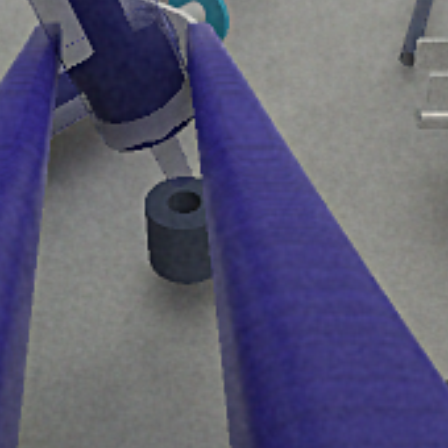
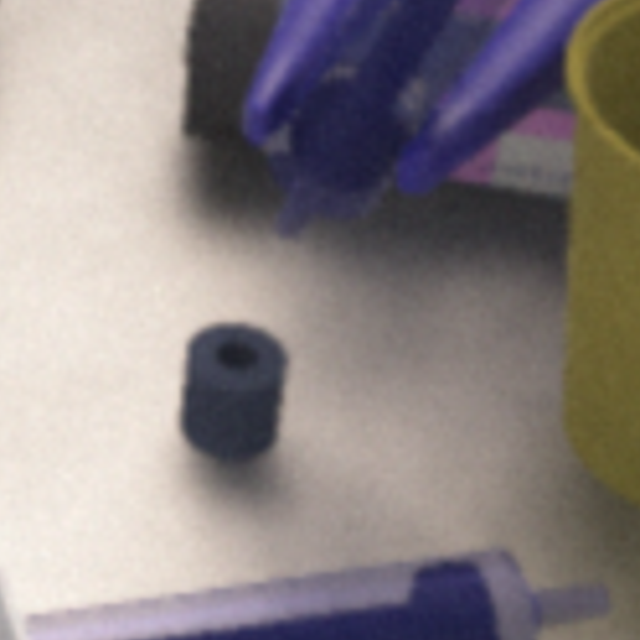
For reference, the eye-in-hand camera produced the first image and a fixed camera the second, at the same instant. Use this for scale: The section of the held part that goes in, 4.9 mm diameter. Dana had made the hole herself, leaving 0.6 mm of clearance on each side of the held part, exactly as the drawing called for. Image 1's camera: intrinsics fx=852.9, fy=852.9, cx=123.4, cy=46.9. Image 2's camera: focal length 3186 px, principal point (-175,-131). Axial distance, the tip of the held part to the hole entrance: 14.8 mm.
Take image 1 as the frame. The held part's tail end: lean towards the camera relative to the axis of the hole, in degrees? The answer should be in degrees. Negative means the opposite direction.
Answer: -1
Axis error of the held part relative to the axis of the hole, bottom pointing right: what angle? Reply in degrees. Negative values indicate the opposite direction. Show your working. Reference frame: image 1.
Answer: Bottom at (180,178)
30 mm back along its center line: (104,22)
If it were straight, that would be at (171,10)
The difference has a component of 68.0 px left
At about 7.08 px/mm, that's 68.0 / 7.08 = 9.6 mm
Its tail end leans asin(9.6 / 30) = 19° that way, so its bottom points right
Final answer: 19
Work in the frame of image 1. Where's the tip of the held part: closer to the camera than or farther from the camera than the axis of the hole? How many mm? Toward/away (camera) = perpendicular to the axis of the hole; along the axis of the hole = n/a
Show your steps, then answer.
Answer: Image 1: bottom at (180,178), hole at (184,201)
Image 2: bottom at (288,230), hole at (237,356)
Let g be the gap along the axis, d the offset away from image 1's camera, and s the offset to the right in image 1
s ≈ -0.4 mm
In image 1 it looks 3.6 mm out along the axis: 0.76 g + 0.65 d = 3.6
In image 2 it looks 18.1 mm out along the axis: 0.75 g - 0.6 d + 0.25 s = 18.1
Solving: g = 14.8 mm, d = -11.8 mm
Final answer: closer, 11.8 mm
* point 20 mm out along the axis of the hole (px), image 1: (179,109)
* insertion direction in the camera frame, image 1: [0.08, 0.86, 0.50]
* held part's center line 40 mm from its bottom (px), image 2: (404,42)
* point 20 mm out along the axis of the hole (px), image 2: (251,244)
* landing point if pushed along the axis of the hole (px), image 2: (277,311)
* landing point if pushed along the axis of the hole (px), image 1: (184,248)
